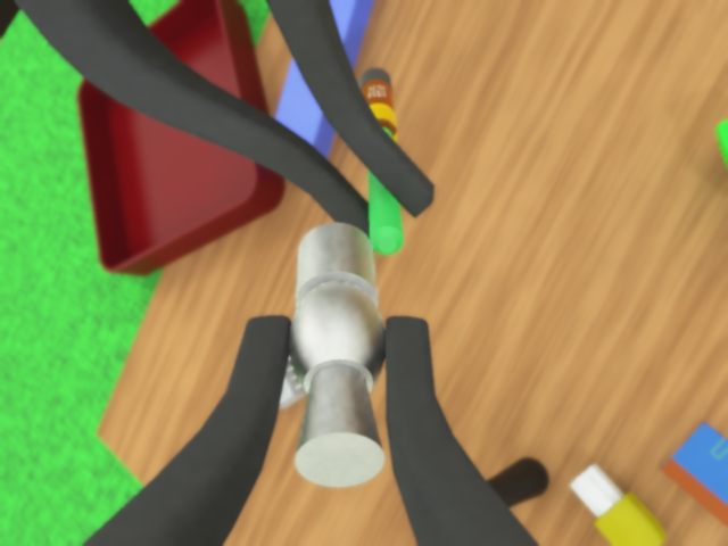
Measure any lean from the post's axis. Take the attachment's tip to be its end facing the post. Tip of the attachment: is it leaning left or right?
Left.

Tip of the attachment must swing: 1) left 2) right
2

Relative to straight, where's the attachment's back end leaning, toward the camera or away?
It's leaning away from the camera.

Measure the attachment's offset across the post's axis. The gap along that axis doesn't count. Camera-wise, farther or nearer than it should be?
Farther

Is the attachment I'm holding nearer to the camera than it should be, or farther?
It's farther than it should be.

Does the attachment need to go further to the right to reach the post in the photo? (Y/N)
Y
